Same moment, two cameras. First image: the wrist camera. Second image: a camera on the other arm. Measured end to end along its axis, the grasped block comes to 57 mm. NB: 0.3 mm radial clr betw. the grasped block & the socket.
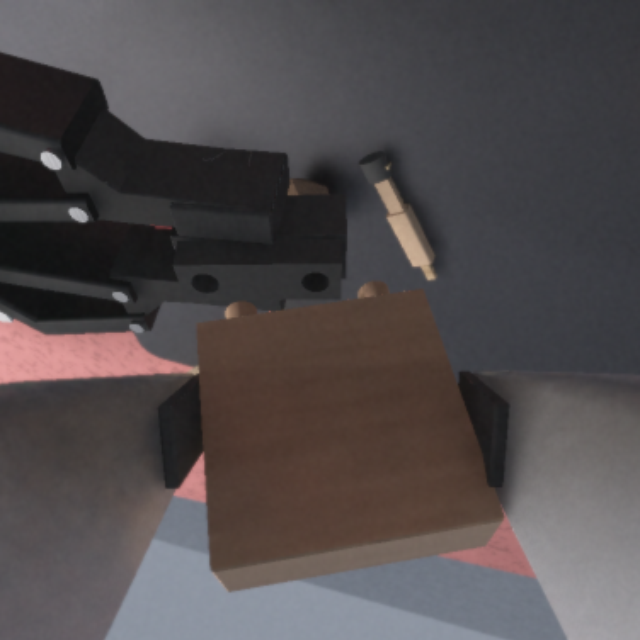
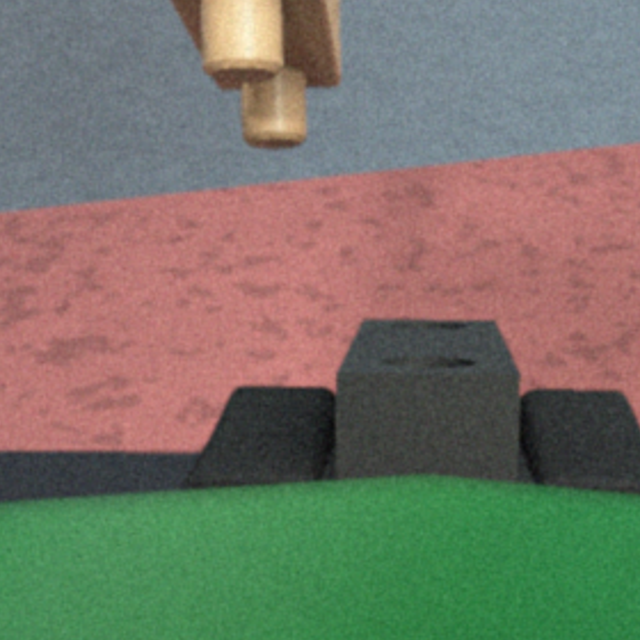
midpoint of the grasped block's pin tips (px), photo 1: [307, 300]
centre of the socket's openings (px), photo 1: [260, 283]
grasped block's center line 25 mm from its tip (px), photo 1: [326, 394]
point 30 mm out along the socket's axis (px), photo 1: [252, 380]
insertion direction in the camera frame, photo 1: [0.00, -0.87, 0.49]
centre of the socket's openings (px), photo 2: [428, 341]
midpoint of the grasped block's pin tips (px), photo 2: [260, 113]
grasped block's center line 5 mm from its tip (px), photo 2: [259, 59]
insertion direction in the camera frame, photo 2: [0.00, 0.97, 0.23]
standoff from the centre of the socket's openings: 20 mm
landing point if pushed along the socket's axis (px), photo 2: [262, 325]
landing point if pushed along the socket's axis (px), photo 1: [308, 234]
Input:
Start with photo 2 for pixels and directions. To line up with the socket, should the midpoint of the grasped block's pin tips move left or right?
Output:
right
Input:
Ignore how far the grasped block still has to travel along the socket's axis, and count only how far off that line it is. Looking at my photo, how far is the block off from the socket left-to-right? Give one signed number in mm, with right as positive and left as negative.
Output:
-15 mm
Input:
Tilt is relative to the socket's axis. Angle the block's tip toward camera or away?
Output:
away
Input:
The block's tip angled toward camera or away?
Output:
toward
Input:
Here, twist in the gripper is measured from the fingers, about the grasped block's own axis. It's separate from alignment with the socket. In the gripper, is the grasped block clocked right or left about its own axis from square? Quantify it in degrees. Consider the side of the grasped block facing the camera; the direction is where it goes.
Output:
1 deg right
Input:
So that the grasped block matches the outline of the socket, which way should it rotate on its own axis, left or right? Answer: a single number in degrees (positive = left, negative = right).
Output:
1
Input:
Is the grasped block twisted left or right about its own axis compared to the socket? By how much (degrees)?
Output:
1 deg right
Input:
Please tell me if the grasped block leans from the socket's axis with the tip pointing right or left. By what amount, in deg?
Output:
1 deg right
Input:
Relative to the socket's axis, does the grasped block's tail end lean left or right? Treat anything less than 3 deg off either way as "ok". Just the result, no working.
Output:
ok
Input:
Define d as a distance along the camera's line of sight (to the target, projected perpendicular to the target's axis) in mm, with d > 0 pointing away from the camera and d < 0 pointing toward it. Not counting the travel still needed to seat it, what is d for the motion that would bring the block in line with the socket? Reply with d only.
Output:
-14
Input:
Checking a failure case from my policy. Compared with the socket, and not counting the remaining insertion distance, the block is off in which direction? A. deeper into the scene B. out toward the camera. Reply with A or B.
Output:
A
